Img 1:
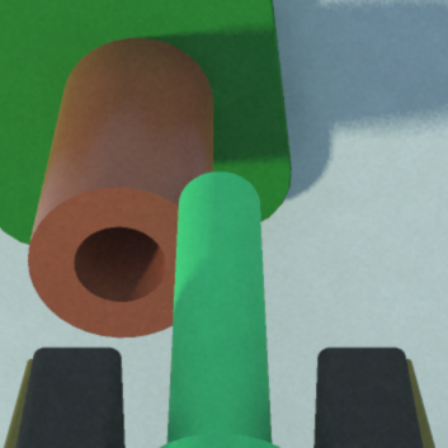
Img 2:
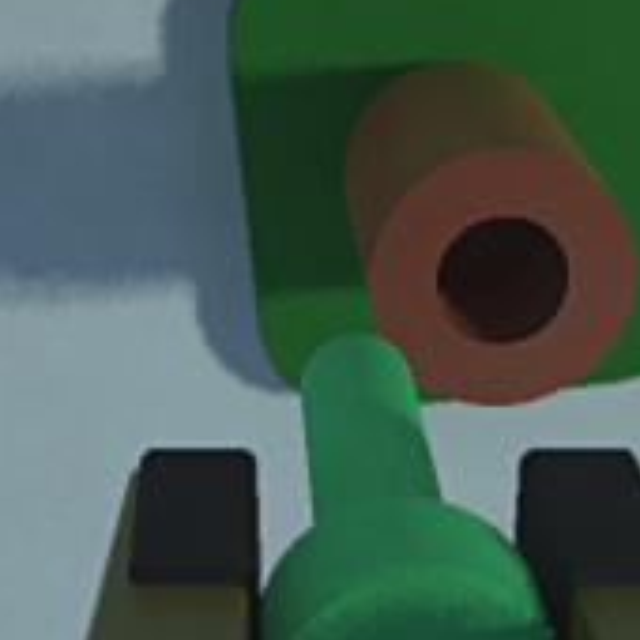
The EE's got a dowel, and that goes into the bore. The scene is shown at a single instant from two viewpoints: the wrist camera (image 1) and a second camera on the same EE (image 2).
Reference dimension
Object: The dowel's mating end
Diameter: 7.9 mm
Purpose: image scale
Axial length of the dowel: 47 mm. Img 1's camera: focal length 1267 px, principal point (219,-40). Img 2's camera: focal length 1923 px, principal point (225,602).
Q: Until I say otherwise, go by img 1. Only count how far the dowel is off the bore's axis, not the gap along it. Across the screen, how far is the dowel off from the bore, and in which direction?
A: 9.5 mm to the right
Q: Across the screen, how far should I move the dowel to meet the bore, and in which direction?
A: 9.5 mm to the left
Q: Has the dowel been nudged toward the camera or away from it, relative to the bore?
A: Toward it
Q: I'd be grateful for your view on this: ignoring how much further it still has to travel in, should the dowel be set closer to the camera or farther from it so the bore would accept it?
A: farther
